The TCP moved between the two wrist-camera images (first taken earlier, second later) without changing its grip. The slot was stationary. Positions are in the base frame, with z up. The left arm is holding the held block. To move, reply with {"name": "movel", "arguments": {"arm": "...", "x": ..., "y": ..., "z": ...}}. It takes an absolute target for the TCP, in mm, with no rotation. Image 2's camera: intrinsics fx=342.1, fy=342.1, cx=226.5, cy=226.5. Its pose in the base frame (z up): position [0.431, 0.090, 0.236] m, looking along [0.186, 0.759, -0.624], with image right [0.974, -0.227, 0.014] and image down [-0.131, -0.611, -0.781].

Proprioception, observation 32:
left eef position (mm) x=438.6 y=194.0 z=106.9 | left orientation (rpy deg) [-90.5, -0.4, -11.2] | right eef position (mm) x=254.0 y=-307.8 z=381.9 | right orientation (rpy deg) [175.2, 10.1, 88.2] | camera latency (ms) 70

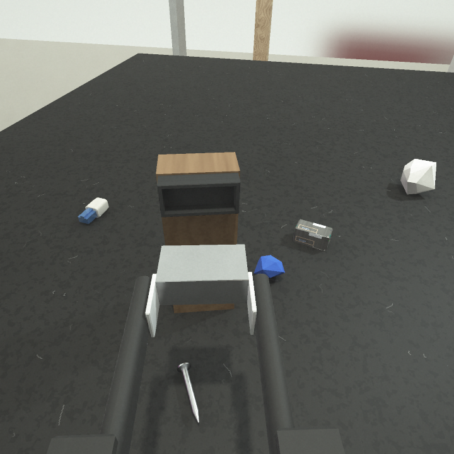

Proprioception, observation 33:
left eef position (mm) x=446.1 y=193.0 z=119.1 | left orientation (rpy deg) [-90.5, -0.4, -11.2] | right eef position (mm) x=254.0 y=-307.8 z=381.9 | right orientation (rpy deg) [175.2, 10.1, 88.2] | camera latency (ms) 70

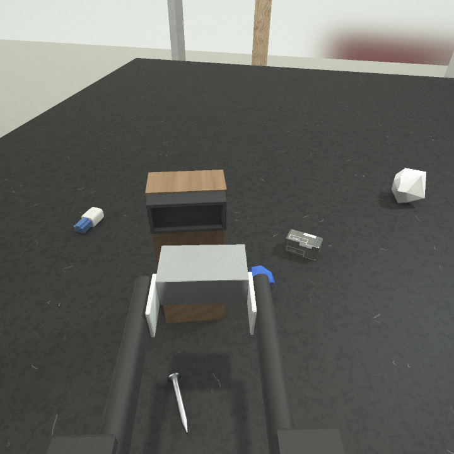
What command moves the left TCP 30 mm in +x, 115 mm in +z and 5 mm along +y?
{"name": "movel", "arguments": {"arm": "left", "x": 476.1, "y": 198.0, "z": 234.1}}
